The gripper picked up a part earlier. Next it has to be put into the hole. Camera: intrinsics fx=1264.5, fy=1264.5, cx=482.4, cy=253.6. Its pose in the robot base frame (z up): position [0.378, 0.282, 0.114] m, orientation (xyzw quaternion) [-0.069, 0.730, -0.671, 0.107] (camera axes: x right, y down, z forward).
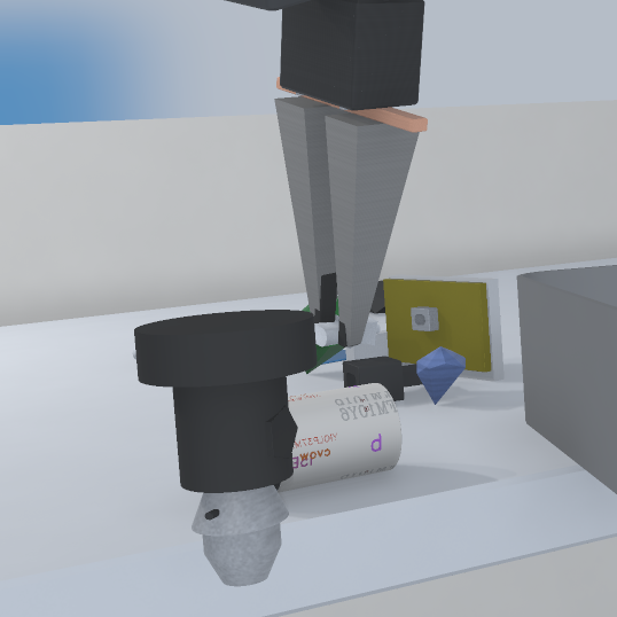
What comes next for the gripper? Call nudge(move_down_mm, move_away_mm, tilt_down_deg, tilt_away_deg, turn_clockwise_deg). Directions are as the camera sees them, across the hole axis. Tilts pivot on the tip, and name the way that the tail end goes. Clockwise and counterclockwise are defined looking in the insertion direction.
nudge(-0.1, 0.3, 2, -1, -15)
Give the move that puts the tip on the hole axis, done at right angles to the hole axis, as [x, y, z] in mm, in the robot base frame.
[0.2, -0.2, 0.1]
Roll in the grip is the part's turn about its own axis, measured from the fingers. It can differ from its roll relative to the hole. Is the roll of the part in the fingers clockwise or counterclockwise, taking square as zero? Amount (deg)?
Hard to tell from this view: somewhere between 26 degrees clockwise and 4 degrees counterclockwise. I'd look again from closer, or from another side.
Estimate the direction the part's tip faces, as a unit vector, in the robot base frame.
[-0.56, -0.83, -0.03]
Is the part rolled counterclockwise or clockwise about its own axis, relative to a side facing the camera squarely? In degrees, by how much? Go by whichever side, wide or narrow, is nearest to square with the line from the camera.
Hard to tell from this view: probably between 32 degrees clockwise and 2 degrees clockwise. I'd look again from closer, or from another side.
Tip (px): (375, 327)
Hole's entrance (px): (419, 319)
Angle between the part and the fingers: 85 degrees
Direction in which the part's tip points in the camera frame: [0.74, -0.06, 0.66]
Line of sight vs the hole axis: 51 degrees
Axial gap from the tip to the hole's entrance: 2.98 cm
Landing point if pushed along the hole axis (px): (420, 319)
